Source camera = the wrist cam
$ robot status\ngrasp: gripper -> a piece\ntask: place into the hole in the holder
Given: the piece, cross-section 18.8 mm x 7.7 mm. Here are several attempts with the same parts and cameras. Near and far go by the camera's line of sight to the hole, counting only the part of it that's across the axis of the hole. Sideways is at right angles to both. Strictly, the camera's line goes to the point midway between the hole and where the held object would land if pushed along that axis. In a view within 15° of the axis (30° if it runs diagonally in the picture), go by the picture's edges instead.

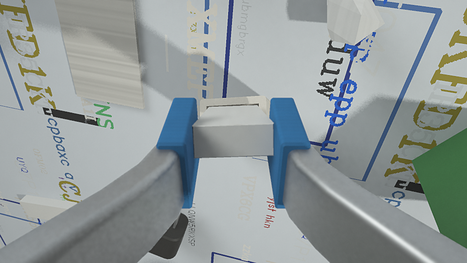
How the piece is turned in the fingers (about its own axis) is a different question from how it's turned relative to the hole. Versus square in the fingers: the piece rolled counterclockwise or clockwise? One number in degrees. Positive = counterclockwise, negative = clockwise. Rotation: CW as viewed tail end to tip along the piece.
2
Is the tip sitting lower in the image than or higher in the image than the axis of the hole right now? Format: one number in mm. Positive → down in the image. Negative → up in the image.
-1.1
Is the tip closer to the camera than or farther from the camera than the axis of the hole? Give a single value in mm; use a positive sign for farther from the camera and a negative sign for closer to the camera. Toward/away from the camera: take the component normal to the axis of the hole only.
-1.5
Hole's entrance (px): (232, 118)

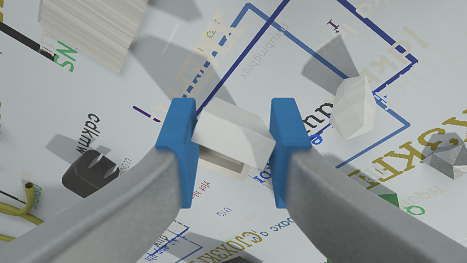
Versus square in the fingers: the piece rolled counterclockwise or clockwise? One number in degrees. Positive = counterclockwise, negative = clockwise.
-23
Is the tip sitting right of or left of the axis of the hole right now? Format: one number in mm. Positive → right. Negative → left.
5.3
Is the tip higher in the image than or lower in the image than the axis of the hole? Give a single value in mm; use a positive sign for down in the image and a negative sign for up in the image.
-17.8
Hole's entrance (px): (221, 153)

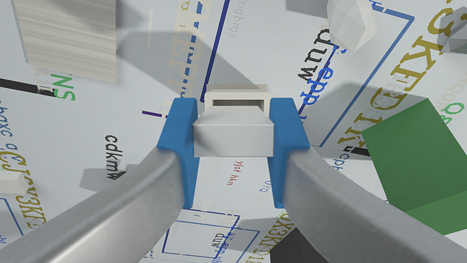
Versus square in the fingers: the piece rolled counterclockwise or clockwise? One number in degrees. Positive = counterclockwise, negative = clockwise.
0
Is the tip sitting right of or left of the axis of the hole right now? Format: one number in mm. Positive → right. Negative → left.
-1.9
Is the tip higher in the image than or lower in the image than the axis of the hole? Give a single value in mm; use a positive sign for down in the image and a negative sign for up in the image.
0.1
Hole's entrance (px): (237, 112)

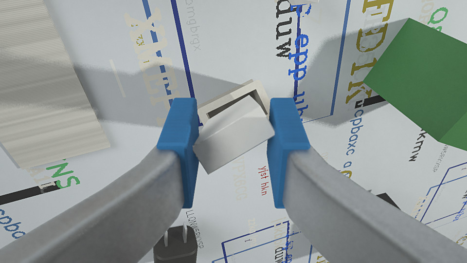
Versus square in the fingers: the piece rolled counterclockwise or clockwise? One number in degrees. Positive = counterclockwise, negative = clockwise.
31
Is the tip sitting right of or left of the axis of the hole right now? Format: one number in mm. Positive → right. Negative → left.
-1.5
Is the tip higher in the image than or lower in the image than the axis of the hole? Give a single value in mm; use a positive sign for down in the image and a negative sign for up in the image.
0.7
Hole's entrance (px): (237, 113)

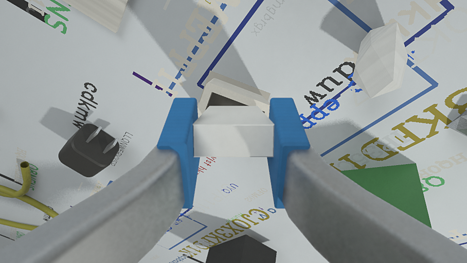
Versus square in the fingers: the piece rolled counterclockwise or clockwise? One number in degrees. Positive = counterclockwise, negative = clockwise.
0
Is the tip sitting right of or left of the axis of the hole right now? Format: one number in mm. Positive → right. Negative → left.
-0.1
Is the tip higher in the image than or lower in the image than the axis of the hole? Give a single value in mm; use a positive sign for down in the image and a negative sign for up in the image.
0.2
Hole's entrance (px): (233, 115)

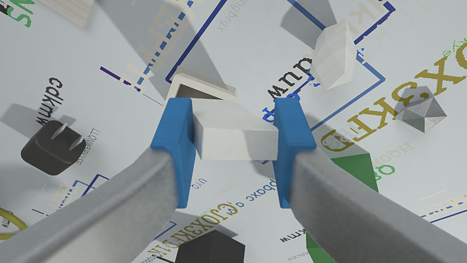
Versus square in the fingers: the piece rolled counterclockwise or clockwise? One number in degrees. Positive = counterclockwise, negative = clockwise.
-5
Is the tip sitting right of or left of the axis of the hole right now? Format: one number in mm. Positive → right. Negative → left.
2.2
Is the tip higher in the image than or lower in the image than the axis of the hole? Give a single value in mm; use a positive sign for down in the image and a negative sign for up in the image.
0.2
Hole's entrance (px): (200, 105)

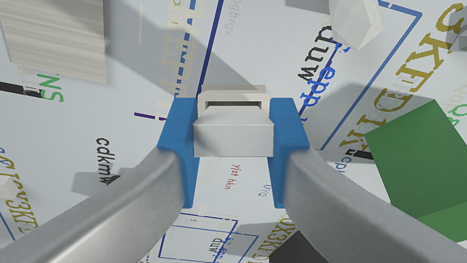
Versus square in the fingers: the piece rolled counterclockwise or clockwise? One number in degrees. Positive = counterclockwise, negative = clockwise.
0
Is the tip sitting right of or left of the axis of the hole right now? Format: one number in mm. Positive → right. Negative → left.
0.0
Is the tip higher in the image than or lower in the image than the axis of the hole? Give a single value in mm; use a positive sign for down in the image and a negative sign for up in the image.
0.0
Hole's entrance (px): (233, 115)

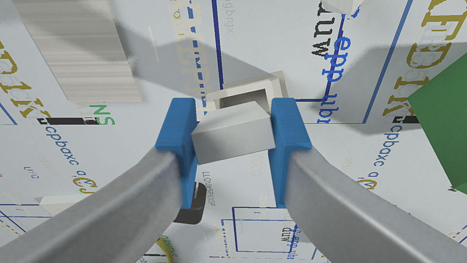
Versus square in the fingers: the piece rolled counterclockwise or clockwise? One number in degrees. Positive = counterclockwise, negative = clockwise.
13
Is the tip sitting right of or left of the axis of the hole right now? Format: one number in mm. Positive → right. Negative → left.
-1.6
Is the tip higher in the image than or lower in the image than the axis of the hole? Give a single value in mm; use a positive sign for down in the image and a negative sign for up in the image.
2.3
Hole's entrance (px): (241, 107)
